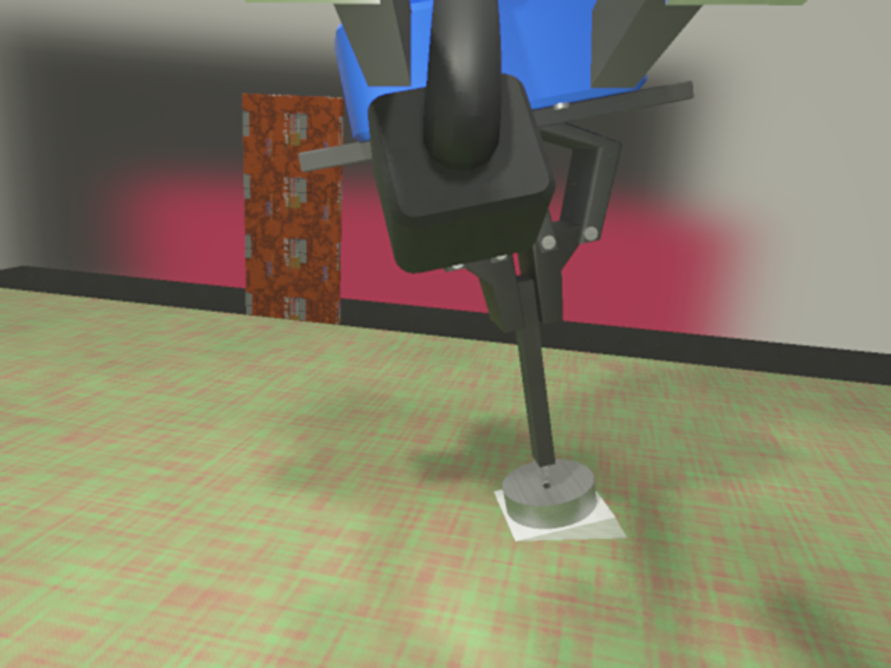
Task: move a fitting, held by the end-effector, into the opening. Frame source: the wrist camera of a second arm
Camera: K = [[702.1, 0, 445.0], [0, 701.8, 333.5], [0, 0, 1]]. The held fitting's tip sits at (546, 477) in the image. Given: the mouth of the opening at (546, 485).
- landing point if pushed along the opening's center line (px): (547, 483)
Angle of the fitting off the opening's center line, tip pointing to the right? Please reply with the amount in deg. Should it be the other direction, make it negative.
-1.0
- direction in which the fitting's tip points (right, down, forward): [0.16, 0.93, 0.32]
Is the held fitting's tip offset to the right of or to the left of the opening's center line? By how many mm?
0.2 mm right
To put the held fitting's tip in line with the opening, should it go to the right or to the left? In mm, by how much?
0.2 mm left
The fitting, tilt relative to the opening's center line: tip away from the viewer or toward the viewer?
away
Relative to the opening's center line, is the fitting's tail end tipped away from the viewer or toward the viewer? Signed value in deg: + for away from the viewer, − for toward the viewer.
-2.5
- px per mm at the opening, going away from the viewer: 1.3
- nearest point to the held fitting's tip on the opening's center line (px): (545, 478)
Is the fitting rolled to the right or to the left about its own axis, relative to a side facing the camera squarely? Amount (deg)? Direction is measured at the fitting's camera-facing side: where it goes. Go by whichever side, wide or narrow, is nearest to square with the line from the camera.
Hard to tell from this view: probably between 0.0 deg and 61.0 deg right. A closer look or another angle would help.
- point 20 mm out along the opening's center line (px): (540, 439)
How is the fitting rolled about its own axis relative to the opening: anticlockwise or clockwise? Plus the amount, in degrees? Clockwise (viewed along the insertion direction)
Hard to tell from this view: probably between 39.0 deg clockwise and 23.0 deg anticlockwise. I'd look again from closer, or from another side.
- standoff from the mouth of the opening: 3.0 mm
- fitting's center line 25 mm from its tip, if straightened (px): (537, 419)
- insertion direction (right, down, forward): [0.17, 0.94, 0.28]
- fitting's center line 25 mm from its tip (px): (538, 420)
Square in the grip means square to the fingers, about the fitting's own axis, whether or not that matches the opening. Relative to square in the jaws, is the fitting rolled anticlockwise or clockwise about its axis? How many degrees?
Hard to tell from this view: somewhere between 51.0 deg clockwise and 10.0 deg anticlockwise. A closer look or another angle would help.
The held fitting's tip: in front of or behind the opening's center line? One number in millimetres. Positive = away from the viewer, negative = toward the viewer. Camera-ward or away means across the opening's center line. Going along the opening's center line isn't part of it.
1.2
